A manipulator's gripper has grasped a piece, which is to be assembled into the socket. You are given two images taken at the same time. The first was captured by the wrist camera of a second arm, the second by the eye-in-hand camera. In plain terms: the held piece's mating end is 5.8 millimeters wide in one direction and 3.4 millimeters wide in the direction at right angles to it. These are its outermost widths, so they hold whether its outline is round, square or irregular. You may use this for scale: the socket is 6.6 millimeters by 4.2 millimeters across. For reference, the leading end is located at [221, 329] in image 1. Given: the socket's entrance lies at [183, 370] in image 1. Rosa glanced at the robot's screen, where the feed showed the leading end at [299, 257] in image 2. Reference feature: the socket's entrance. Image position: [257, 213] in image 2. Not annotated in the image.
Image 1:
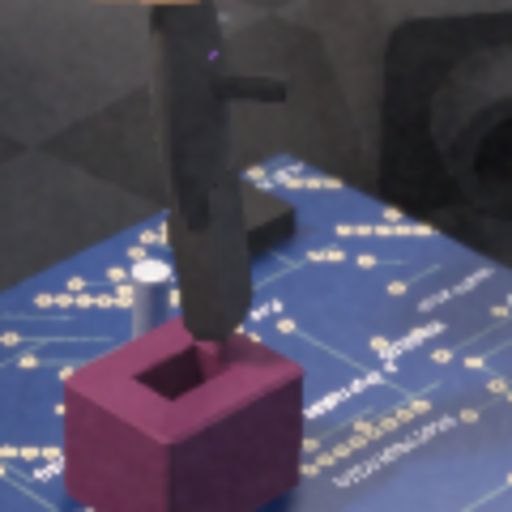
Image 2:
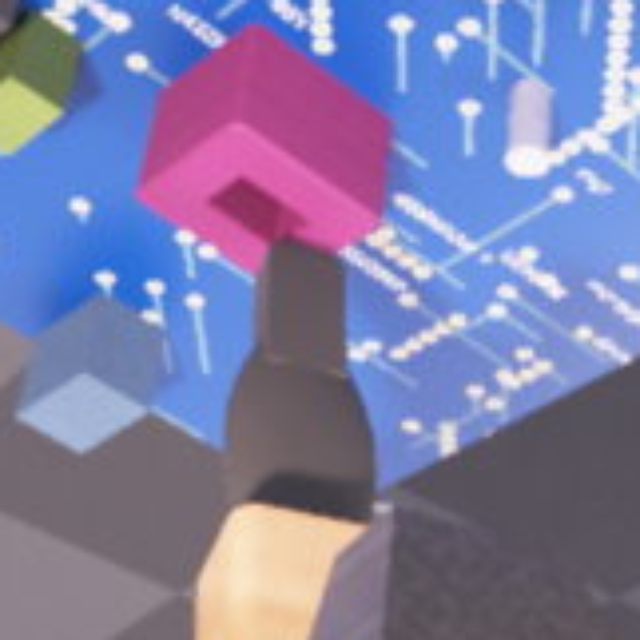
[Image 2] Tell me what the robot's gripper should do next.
Tilt the piece's back end 6° left and 8° farther from the camera, pivoting on its leading end. Roll it 23° clockwise, as seen from its back end. Shift the piece 3.5 mm left and 2.2 mm closer to the camera. Then slide it straight in.
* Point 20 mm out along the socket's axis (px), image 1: [185, 136]
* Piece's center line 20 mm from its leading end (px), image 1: [189, 80]
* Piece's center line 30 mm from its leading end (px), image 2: [301, 588]
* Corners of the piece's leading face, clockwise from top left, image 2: [276, 238], [332, 252], [321, 275], [266, 262]
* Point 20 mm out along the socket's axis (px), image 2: [218, 440]
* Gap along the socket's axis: 1.7 mm
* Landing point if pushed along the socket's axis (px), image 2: [301, 239]
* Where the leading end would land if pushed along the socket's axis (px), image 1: [220, 348]
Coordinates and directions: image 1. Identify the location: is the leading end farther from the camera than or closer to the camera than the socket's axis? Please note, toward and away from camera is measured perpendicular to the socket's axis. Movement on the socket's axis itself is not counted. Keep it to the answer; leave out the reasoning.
Farther
